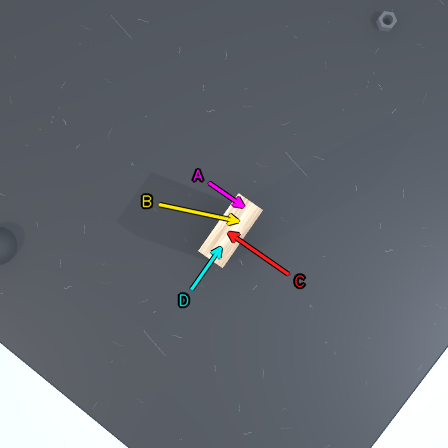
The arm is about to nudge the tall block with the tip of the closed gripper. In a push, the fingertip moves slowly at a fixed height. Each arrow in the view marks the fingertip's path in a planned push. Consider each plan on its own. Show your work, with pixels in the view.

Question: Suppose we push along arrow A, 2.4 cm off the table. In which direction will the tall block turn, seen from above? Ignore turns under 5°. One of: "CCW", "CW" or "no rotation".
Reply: Center of mass: [229, 233]
Path: [209, 183] to [242, 206]
Looking along the push, its line passes 2.2 cm left of the center of mass.
Pushing on the left turns it clockwise.
Answer: CW

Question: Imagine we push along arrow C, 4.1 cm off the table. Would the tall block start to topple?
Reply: Center of mass: [229, 233]
Path: [287, 273] to [229, 233]
The push is 4.1 cm up, and the edge of the base is 0.9 cm past the center of mass.
Tipping takes table friction over about 0.2, and most tables have more.
Answer: Yes.
